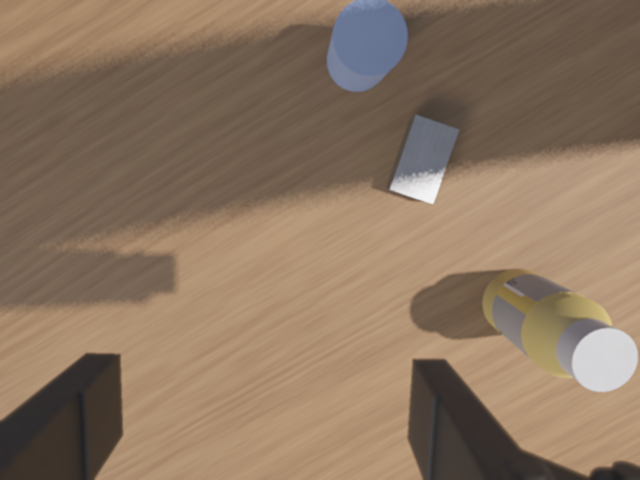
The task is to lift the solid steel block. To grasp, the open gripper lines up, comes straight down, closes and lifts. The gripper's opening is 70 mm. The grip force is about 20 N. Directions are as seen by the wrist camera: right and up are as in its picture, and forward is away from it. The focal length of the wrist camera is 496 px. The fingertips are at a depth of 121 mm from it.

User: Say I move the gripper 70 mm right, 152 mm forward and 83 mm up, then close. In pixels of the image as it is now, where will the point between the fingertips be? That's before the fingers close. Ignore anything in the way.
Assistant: (423, 158)

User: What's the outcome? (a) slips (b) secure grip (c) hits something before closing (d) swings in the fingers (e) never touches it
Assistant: b
